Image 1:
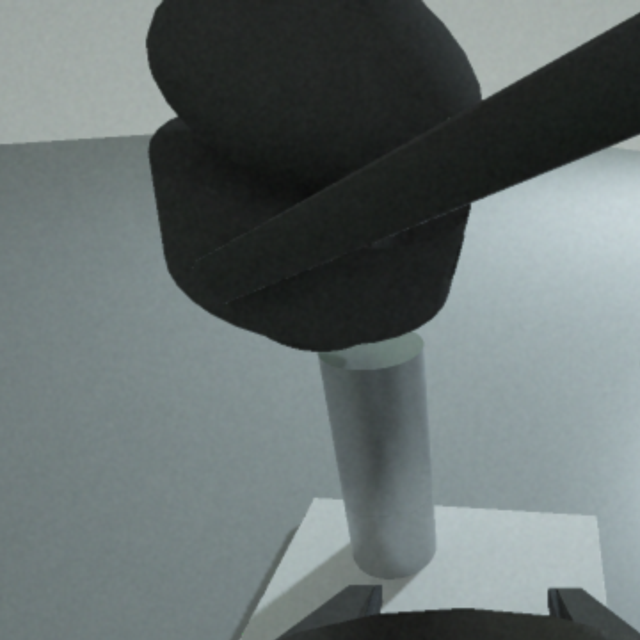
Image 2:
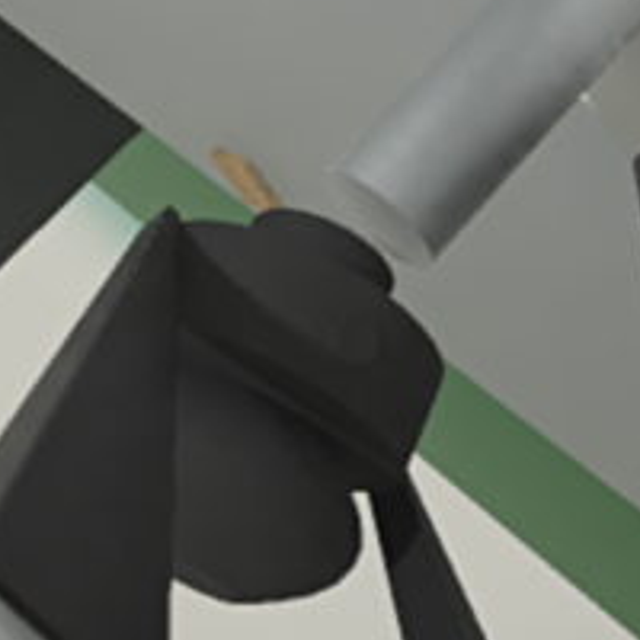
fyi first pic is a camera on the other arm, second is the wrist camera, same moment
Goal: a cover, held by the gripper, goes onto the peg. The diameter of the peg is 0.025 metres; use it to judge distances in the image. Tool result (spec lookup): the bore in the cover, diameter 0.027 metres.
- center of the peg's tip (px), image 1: (371, 346)
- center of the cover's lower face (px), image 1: (314, 311)
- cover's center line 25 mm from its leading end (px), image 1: (320, 207)
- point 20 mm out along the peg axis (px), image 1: (361, 261)
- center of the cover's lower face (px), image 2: (321, 254)
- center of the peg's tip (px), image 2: (376, 219)
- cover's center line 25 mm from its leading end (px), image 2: (266, 367)
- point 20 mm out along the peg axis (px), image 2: (302, 299)
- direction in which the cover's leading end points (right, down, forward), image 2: [0.45, -0.77, 0.45]
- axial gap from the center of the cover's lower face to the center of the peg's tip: 8.6 mm
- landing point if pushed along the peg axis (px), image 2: (351, 222)
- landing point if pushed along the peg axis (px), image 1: (319, 345)
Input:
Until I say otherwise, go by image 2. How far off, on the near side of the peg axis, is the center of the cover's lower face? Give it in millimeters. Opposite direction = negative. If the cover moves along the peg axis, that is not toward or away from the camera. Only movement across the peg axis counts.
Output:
-12.0
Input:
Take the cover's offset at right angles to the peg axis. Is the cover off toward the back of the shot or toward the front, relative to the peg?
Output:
Toward the back
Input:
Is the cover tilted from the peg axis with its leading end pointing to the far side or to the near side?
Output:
far side
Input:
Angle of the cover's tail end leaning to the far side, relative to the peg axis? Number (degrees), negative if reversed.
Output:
-13
